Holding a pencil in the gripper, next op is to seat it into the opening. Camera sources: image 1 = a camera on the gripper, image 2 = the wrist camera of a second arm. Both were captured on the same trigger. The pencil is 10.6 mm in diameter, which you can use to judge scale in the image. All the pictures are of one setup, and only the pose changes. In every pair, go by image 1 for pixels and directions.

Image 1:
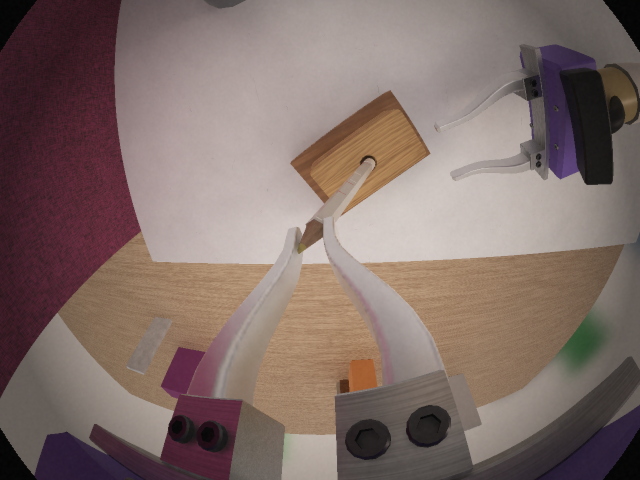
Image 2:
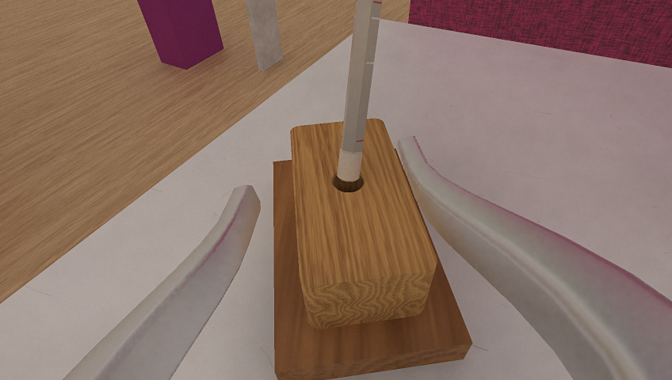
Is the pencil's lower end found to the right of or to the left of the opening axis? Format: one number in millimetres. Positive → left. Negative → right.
-0.8

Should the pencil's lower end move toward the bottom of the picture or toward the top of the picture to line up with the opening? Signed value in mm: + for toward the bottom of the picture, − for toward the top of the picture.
0.2
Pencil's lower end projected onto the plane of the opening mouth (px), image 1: (369, 163)

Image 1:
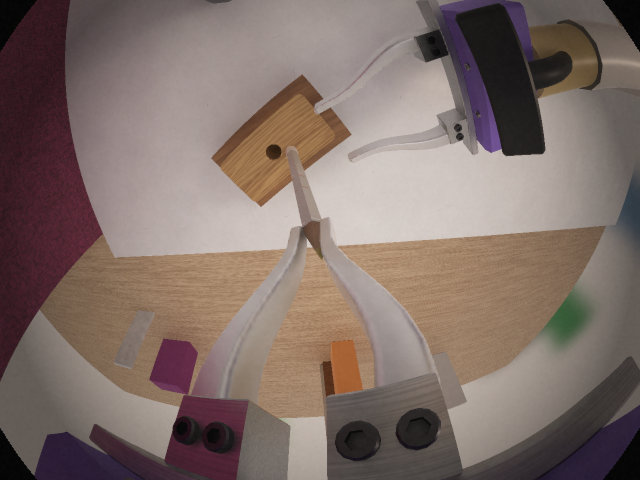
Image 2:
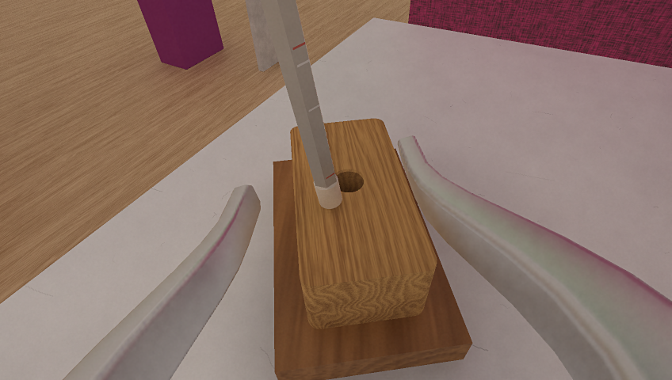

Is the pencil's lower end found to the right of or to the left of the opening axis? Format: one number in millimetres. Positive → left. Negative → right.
-16.6

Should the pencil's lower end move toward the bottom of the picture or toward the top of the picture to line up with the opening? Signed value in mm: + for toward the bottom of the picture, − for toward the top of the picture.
0.3
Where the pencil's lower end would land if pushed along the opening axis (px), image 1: (291, 150)

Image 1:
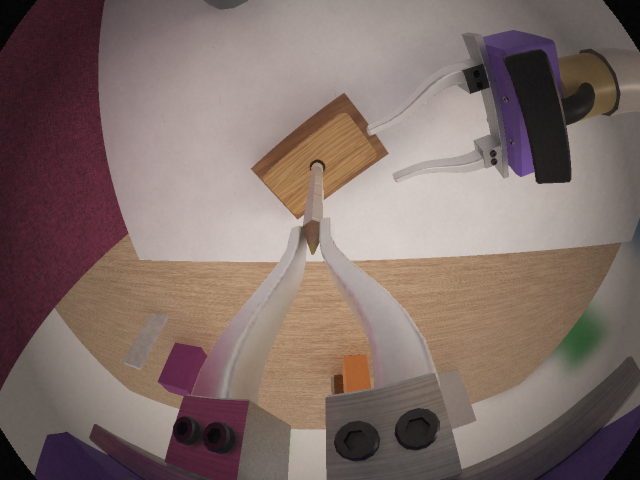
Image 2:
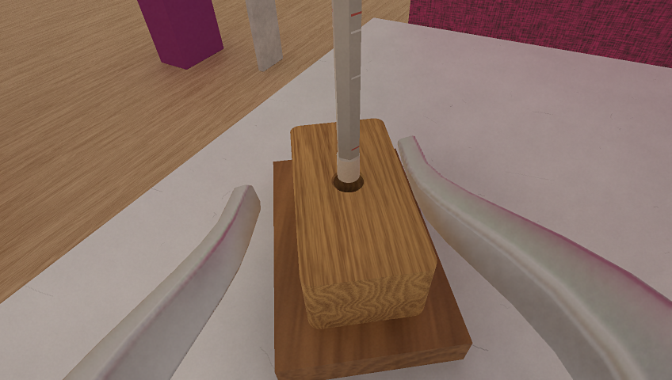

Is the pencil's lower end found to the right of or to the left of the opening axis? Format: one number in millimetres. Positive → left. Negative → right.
0.0

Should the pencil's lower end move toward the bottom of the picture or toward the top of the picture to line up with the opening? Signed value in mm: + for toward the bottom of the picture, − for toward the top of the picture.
0.0
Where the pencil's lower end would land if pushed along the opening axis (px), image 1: (317, 167)
